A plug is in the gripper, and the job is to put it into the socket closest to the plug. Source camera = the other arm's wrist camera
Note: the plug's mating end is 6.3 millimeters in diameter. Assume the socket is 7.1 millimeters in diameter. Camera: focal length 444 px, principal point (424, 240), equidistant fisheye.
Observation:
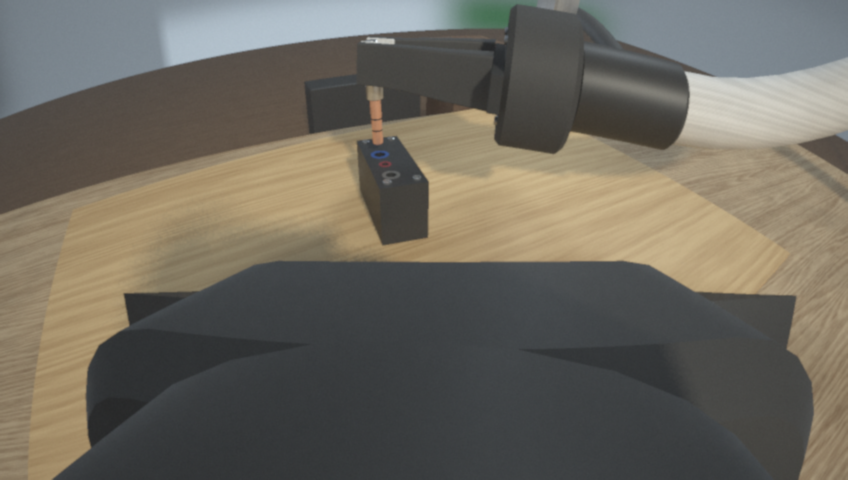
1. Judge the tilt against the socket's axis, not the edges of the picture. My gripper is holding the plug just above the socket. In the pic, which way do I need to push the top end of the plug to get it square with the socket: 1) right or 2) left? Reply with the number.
1
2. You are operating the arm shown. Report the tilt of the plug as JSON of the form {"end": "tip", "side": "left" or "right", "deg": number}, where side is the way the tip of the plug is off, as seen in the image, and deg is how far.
{"end": "tip", "side": "right", "deg": 1.7}
